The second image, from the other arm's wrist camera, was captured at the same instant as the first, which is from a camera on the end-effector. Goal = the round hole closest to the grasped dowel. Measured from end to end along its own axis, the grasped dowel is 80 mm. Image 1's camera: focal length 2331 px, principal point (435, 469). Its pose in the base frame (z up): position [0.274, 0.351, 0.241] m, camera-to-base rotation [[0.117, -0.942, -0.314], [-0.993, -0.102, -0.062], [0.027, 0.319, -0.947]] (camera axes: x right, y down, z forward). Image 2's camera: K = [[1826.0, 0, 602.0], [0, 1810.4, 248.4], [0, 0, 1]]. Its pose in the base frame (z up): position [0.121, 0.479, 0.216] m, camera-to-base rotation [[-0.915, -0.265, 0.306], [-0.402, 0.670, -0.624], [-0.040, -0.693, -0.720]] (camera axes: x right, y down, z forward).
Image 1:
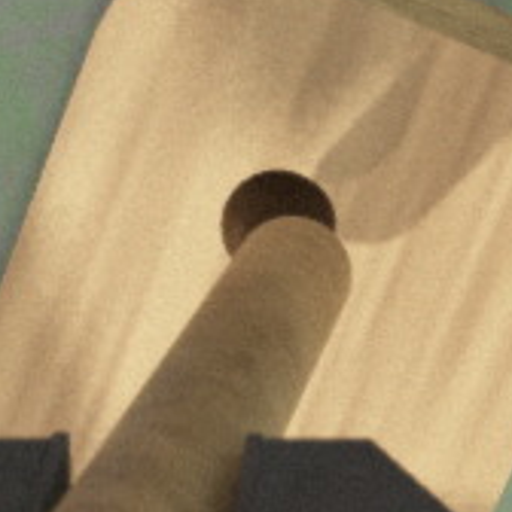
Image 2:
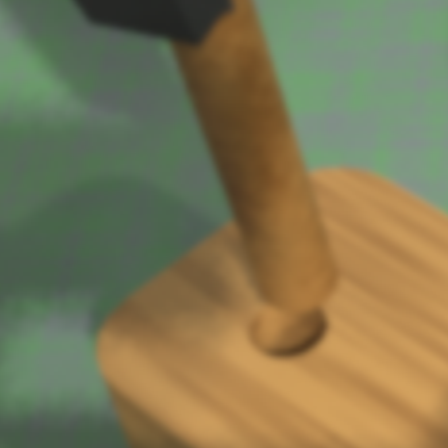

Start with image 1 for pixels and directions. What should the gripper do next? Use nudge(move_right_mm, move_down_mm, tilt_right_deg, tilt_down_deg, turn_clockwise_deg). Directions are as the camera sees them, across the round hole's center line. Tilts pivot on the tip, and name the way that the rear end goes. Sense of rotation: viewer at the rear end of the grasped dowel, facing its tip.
nudge(-1.7, -2.3, 6, 0, 0)
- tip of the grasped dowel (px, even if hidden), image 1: (295, 271)
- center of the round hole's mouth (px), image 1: (278, 226)
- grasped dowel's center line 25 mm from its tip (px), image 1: (250, 348)
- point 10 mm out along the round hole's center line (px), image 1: (274, 253)
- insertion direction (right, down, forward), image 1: [-0.03, -0.32, 0.95]
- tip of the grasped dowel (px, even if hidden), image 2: (301, 287)
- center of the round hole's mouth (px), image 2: (288, 328)
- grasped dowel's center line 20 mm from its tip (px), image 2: (267, 187)
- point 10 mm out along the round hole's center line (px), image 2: (275, 275)
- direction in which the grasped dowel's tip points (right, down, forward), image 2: [0.07, 0.62, 0.78]
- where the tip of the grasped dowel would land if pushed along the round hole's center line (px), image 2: (309, 322)
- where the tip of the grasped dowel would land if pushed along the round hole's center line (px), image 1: (298, 252)
